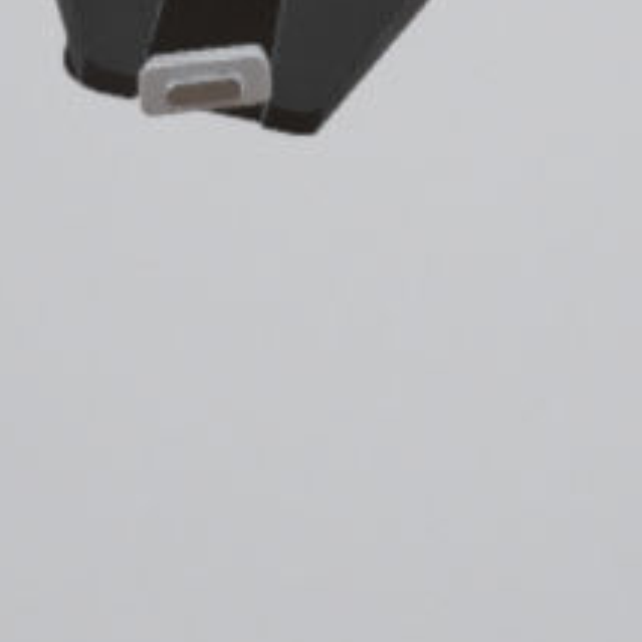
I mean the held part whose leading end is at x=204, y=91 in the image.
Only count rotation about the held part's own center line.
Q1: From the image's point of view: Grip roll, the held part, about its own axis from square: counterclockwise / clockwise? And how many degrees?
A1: counterclockwise, 19°
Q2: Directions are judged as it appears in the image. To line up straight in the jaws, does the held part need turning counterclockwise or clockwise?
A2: clockwise
